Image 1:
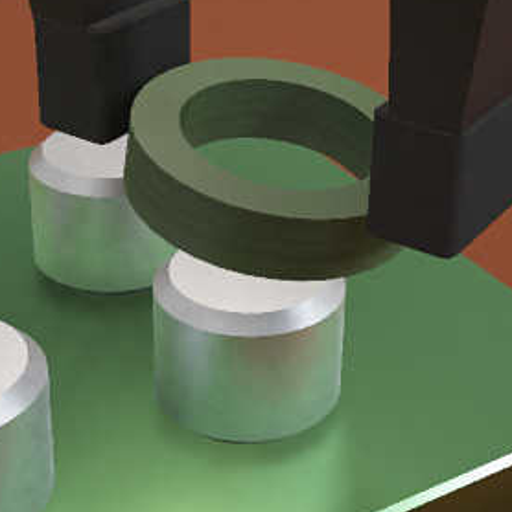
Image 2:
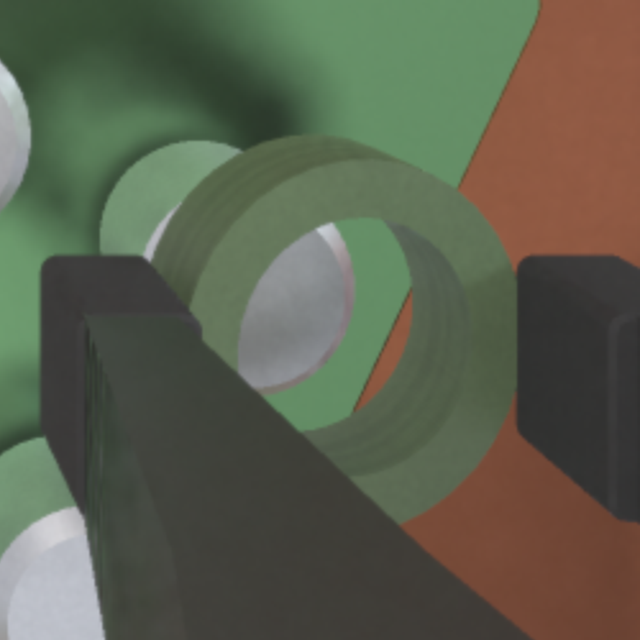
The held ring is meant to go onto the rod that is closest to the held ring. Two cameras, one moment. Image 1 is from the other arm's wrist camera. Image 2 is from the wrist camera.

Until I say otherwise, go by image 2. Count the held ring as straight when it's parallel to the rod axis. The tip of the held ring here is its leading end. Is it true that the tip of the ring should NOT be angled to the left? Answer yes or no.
yes
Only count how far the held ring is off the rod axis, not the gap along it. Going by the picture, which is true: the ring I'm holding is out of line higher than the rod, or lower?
higher
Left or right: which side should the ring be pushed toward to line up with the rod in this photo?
left
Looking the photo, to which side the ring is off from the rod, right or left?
Right
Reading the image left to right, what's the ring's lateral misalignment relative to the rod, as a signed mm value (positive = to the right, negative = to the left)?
+1.2 mm
